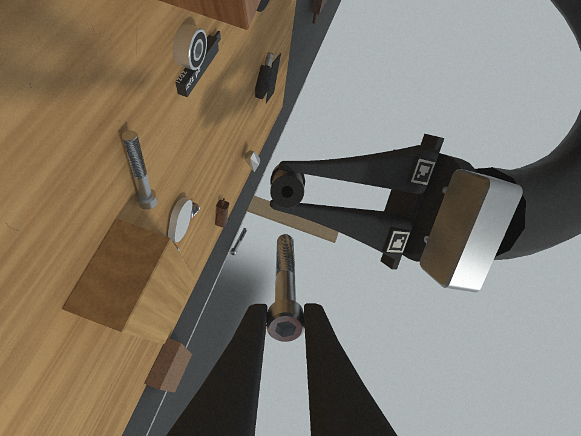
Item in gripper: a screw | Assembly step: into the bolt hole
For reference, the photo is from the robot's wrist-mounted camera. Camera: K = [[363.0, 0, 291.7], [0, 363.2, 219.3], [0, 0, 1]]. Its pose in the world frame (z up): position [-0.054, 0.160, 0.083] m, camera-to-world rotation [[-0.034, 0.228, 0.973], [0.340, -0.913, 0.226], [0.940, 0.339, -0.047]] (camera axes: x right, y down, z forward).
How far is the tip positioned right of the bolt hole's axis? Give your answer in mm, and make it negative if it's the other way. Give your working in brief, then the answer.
Tip at (285, 241), bolt hole at (287, 191)
Gap along the axis ≈ 66.3 mm
Pushed straight in, it lands at (287, 197)
Its miss has a component of 0.1 px left
Scale that way ≈ 1.9 px/mm
Offset = 0.1 / 1.9 = 0.1 mm
Answer: -0.1
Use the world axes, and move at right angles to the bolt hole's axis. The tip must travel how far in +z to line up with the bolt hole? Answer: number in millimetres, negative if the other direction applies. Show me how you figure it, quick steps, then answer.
Move right ≈ 0.1 mm, along [-0.03, 0.34, 0.94]
Move down in the image ≈ -3.1 mm, along [0.50, -0.81, 0.31]
z: 0.1 × 0.94 + -3.1 × 0.31 = -0.9 mm
Answer: -0.9
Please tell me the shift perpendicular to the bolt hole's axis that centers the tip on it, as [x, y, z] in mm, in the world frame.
[-1.5, 2.5, -0.9]
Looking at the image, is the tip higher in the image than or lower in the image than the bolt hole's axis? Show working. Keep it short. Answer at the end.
Tip at (285, 241), bolt hole at (287, 191)
Gap along the axis ≈ 66.3 mm
Pushed straight in, it lands at (287, 197)
Its miss has a component of 5.7 px down in the image
Scale that way ≈ 1.86 px/mm
Offset = 5.7 / 1.86 = 3.1 mm
Answer: lower
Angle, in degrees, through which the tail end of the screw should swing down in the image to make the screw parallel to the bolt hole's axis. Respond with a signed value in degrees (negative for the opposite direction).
-9
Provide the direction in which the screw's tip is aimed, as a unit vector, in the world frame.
[0.78, 0.59, -0.21]
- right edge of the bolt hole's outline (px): (293, 191)
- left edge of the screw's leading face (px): (277, 241)
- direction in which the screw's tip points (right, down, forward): [-0.02, -0.43, 0.90]
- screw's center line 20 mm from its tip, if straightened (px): (284, 264)
